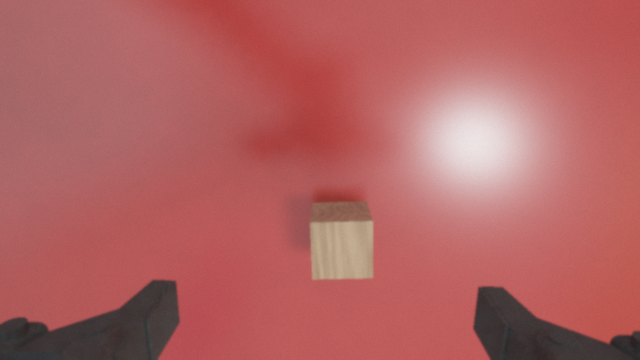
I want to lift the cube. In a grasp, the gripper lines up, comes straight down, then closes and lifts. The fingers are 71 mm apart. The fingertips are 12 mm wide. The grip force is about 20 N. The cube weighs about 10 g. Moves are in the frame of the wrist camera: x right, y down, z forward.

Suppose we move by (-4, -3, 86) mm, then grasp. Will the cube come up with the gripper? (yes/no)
yes

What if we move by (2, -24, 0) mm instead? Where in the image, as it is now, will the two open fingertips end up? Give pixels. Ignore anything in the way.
(187, 202) and (483, 207)

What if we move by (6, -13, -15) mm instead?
(181, 262) and (533, 268)

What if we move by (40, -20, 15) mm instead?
(339, 212) and (597, 217)

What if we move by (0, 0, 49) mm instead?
(226, 260) and (421, 264)

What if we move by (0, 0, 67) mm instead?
(236, 251) and (410, 254)

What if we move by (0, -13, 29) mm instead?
(211, 230) and (438, 234)
